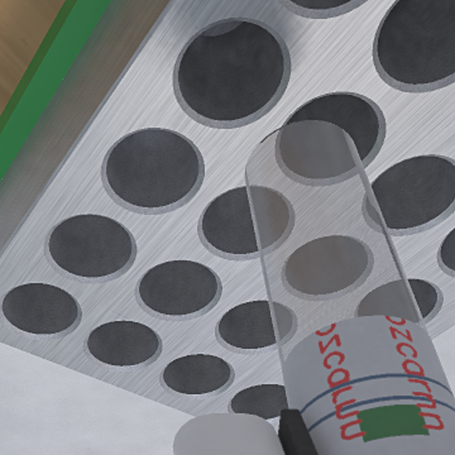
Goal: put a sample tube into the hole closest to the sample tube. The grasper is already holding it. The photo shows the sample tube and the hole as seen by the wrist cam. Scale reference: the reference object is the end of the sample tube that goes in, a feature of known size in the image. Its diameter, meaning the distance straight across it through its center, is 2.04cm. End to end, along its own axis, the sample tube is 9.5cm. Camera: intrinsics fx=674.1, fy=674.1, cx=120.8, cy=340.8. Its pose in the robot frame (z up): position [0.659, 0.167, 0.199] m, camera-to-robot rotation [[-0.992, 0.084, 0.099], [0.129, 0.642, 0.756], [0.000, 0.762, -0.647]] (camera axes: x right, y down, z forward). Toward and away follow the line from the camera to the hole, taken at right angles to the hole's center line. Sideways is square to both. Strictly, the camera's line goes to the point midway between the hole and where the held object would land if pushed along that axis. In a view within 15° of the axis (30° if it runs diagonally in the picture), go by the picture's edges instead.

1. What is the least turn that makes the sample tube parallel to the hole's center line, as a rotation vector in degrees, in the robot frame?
[0, 0, 0]

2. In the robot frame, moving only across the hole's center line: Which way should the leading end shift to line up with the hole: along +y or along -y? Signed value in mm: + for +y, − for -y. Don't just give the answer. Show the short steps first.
Move right ≈ -8.5 mm, along [-0.97, -0.23, 0.00]
Move to the far side ≈ -4.7 mm, along [-0.23, 0.97, 0.00]
y: -8.5 × -0.23 + -4.7 × 0.97 = -2.6 mm
Answer: -2.6

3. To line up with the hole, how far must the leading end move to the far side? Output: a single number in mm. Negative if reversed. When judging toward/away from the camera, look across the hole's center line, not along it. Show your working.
Leading end at (299, 166), hole at (231, 76)
Gap along the axis ≈ 30.2 mm
Pushed straight in, it lands at (275, 82)
Its miss has a component of 19.8 px to the far side
Scale that way ≈ 4.24 px/mm
Offset = 19.8 / 4.24 = 4.7 mm
Answer: -4.7

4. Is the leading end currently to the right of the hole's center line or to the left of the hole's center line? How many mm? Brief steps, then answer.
Leading end at (299, 166), hole at (231, 76)
Gap along the axis ≈ 30.2 mm
Pushed straight in, it lands at (275, 82)
Its miss has a component of 41.4 px right
Scale that way ≈ 4.87 px/mm
Offset = 41.4 / 4.87 = 8.5 mm
Answer: 8.5 mm right

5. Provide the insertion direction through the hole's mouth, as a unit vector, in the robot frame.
[0.00, 0.00, -1.00]
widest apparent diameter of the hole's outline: 110 px
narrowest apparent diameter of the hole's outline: 96 px
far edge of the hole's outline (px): (243, 121)
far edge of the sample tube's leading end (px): (307, 203)
